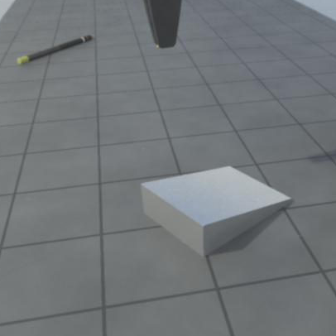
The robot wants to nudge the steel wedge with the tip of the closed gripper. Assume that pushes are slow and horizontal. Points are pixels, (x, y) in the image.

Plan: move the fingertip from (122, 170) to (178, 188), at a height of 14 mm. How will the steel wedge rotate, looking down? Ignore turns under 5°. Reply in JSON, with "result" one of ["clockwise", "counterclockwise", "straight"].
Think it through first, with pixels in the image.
In the image, it goes mostly right.
The center of mass is at (206, 204). Projected to the push's height, it's at (206, 196).
The push's line passes through the center of mass.
Pushing right, through the center of mass, slides it with almost no turn.
Answer: {"result": "straight"}
